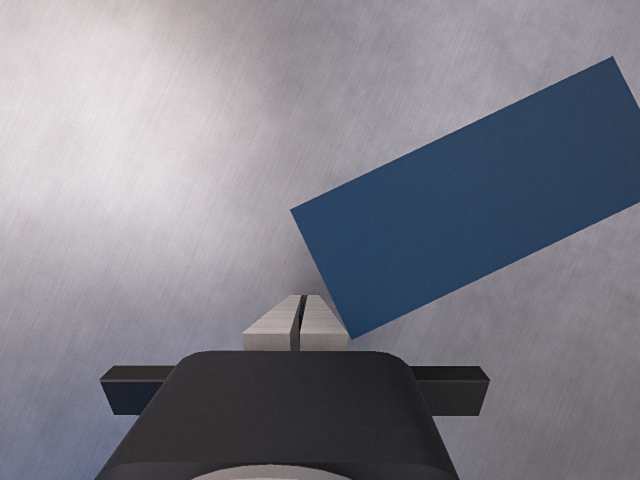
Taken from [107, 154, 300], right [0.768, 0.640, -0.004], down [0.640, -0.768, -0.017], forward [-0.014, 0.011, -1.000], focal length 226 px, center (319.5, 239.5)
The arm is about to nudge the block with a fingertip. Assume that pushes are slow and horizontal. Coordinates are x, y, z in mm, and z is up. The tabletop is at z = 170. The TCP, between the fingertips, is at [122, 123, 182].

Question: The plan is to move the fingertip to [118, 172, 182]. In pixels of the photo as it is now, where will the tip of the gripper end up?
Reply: [358, 230]

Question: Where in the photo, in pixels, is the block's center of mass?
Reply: [436, 210]

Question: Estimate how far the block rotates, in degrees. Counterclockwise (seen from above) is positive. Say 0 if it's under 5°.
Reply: -9

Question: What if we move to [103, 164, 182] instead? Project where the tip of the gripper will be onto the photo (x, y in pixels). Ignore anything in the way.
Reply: [327, 224]
